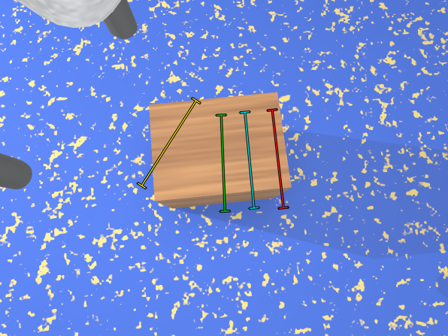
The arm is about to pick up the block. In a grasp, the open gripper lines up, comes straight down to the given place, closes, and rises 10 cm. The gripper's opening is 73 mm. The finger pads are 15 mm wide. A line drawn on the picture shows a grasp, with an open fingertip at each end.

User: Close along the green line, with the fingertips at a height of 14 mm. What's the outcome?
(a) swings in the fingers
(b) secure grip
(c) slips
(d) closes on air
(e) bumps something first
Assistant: b
